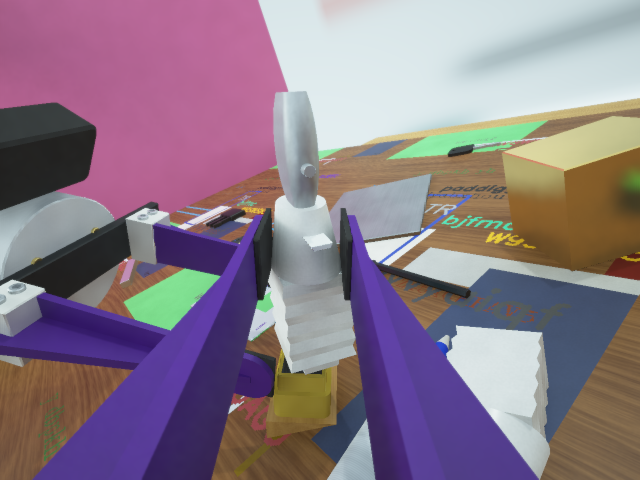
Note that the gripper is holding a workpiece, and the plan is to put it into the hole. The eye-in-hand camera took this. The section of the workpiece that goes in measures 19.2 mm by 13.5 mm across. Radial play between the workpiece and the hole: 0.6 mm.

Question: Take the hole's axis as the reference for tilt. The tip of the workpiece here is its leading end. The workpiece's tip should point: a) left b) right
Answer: a
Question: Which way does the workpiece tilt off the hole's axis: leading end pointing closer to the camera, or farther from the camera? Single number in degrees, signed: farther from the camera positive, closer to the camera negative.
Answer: 0
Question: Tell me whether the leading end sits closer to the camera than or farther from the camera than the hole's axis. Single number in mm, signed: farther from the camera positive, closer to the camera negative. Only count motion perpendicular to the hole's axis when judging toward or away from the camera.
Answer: -7.5
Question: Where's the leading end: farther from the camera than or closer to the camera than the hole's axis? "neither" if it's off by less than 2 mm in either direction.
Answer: closer
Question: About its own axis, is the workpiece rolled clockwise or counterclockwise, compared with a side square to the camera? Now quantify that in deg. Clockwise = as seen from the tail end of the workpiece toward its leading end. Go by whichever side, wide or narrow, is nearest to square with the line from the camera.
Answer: 15° counterclockwise
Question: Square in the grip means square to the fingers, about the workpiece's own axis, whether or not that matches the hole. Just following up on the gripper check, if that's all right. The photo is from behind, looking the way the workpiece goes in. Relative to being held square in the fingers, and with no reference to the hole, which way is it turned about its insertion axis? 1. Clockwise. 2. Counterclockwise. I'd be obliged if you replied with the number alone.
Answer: 2
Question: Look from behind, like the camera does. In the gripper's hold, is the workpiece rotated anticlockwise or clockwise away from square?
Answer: It's rotated anticlockwise by 19 degrees.
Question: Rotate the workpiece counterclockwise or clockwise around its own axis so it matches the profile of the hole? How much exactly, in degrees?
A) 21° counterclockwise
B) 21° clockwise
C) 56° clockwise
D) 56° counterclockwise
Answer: B
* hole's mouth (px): [303, 354]
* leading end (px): [314, 354]
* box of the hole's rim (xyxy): [283, 338, 322, 373]
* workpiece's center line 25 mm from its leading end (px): [309, 299]
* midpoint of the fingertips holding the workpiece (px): [306, 233]
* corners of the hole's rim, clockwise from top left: [289, 338], [322, 339], [320, 373], [283, 371]
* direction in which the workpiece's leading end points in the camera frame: [0.07, 0.92, 0.39]
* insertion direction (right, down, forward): [0.00, 0.92, 0.39]
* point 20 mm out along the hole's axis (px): [303, 314]
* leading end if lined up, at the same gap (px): [303, 342]
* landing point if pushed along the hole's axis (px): [314, 367]
